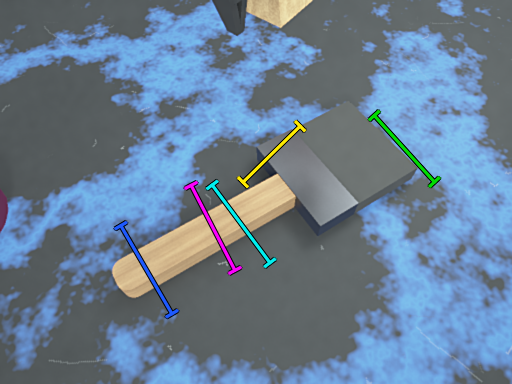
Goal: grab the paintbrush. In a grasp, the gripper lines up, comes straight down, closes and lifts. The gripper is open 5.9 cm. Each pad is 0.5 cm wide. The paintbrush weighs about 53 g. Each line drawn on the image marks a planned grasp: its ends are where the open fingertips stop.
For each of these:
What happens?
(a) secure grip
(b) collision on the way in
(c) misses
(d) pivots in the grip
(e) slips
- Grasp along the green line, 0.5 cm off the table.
c
